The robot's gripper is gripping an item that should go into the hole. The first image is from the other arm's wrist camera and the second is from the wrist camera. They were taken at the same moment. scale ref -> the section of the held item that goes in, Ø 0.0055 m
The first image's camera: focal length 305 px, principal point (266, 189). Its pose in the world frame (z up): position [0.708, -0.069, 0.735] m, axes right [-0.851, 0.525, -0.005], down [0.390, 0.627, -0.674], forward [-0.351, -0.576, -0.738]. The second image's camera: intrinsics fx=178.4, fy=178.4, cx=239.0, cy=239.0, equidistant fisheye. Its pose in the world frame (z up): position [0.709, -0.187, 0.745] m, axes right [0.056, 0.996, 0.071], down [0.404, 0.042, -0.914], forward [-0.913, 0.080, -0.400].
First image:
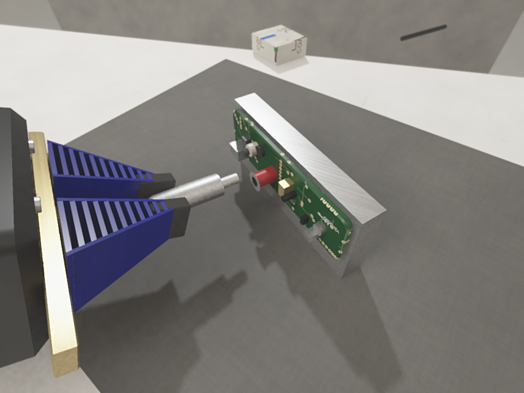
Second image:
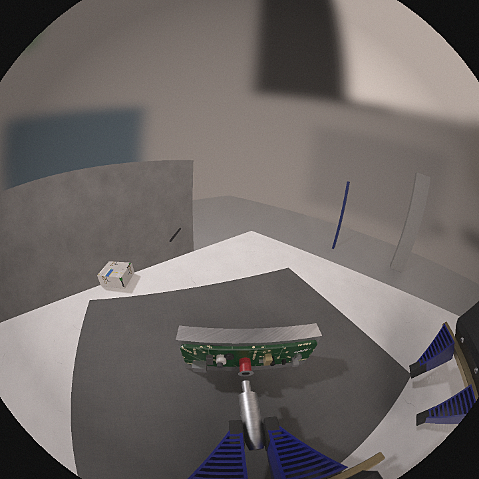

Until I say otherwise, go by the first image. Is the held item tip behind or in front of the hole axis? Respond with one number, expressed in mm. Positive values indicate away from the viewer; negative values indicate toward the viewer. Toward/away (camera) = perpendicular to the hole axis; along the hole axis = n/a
-3.8
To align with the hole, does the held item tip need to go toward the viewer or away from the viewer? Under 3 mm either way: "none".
Away
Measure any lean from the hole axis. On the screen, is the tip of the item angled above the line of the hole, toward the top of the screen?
No
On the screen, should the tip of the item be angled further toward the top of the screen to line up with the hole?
Yes
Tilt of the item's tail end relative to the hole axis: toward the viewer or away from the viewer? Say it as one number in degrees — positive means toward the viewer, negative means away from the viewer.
6.1
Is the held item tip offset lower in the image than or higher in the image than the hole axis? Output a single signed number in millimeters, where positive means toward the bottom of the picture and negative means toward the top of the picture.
-5.4
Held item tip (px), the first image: (238, 177)
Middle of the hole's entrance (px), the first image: (254, 181)
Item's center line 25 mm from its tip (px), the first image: (192, 194)
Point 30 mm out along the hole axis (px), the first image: (203, 204)
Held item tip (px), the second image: (245, 381)
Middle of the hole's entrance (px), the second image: (245, 373)
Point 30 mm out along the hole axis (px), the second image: (249, 410)
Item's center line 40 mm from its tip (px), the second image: (254, 435)
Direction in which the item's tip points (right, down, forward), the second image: [-0.10, -0.30, 0.95]
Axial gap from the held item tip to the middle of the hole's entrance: 8.9 mm
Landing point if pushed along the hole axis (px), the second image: (244, 370)
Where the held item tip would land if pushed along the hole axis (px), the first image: (252, 171)
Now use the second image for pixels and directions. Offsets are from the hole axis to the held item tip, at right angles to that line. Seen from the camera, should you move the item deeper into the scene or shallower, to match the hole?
Deeper
